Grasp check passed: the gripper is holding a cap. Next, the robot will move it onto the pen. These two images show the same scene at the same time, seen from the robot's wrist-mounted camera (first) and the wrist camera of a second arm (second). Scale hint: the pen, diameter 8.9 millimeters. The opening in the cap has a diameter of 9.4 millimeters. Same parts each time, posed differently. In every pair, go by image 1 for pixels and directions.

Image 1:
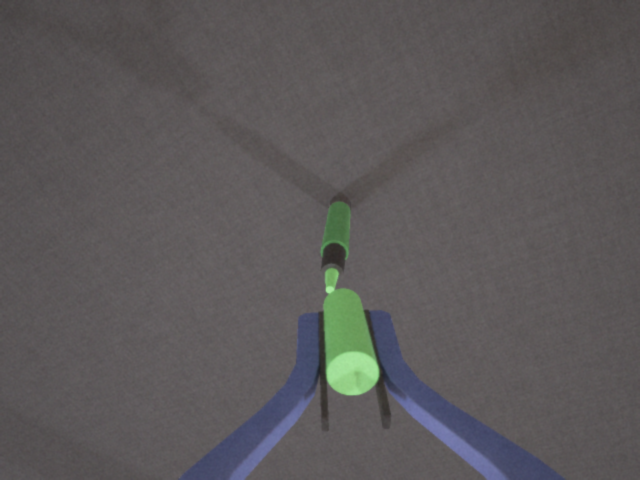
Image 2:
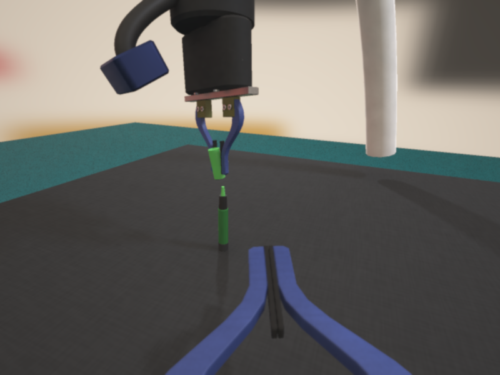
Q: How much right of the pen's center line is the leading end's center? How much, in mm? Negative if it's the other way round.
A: 4.2
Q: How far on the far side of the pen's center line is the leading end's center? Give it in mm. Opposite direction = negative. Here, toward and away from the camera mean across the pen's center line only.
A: -1.1
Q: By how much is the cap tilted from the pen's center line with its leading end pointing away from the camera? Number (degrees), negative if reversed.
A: 9
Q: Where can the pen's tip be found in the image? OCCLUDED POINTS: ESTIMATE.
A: (330, 289)
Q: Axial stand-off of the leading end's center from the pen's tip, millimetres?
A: 8.6 mm

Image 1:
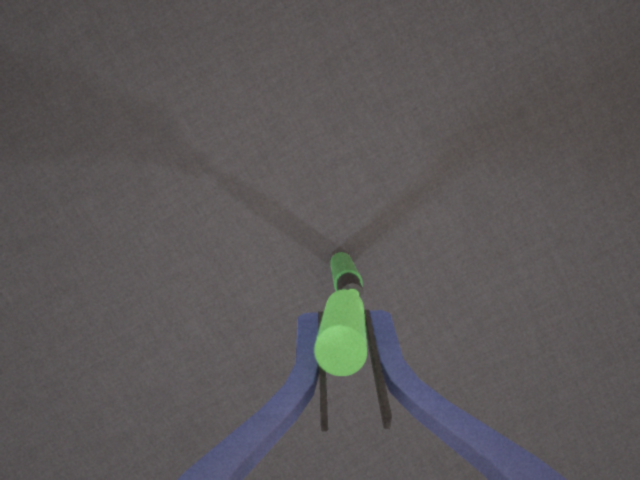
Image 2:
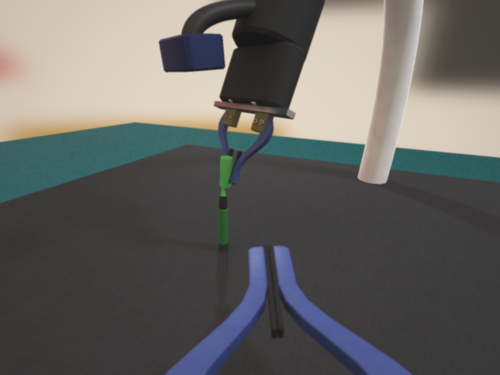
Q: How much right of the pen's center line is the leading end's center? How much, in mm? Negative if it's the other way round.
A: -3.4
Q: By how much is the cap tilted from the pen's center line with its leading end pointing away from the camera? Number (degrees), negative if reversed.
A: 2
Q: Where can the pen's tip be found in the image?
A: (355, 304)
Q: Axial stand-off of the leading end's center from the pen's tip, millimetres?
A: 2.0 mm

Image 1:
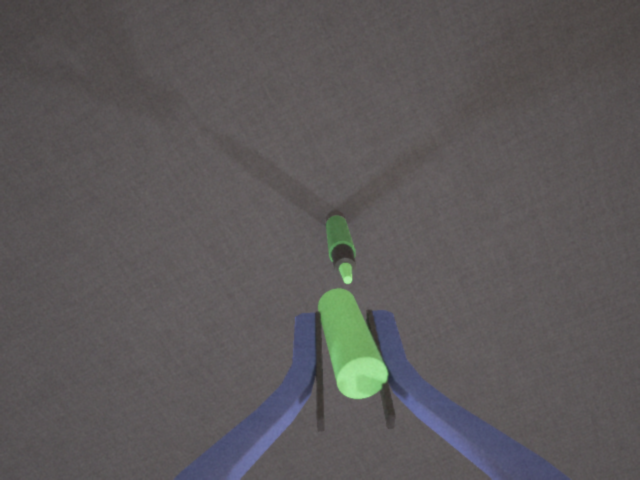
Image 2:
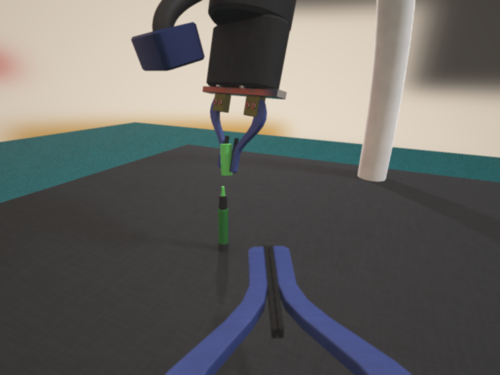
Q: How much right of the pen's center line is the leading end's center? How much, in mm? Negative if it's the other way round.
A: -4.7
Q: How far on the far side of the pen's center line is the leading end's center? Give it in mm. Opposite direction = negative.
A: 1.0
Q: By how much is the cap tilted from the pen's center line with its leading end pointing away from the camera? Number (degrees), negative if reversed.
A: -4
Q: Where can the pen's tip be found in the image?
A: (347, 279)
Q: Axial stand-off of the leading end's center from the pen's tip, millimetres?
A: 13.4 mm

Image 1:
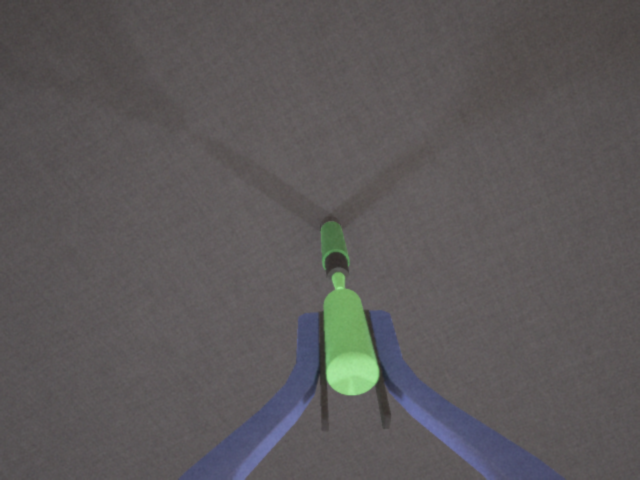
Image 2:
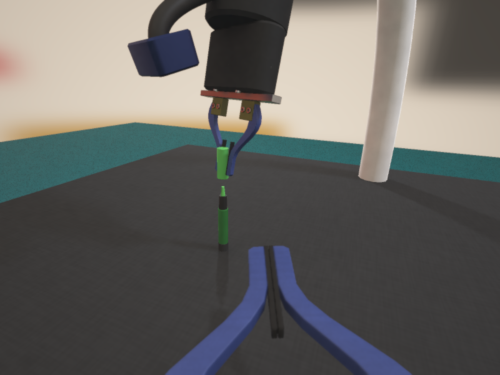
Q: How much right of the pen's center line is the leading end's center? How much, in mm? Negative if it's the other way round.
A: 0.0
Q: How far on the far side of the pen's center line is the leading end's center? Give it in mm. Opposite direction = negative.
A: 0.0
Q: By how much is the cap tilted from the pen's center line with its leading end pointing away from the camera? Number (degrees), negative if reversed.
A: 0
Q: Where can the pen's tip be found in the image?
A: (340, 290)
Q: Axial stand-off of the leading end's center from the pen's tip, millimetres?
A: 9.5 mm

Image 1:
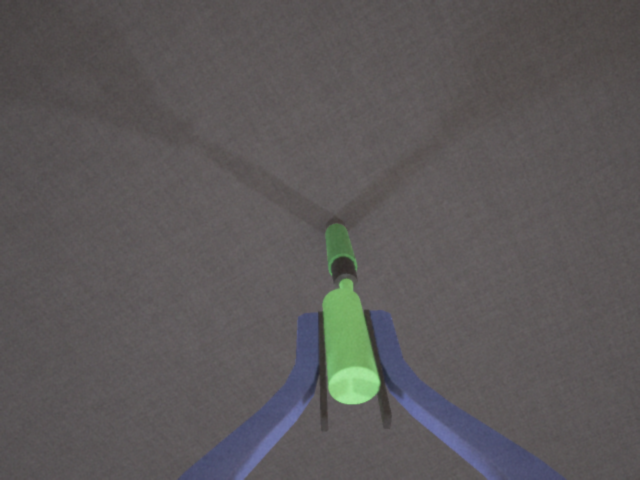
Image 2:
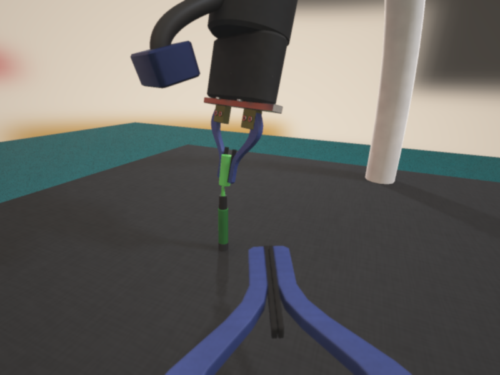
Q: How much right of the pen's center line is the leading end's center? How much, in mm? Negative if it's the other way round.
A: -2.5
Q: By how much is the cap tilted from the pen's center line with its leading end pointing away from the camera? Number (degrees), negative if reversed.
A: -7
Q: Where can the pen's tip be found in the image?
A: (348, 298)
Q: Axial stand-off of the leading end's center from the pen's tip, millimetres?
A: 2.6 mm
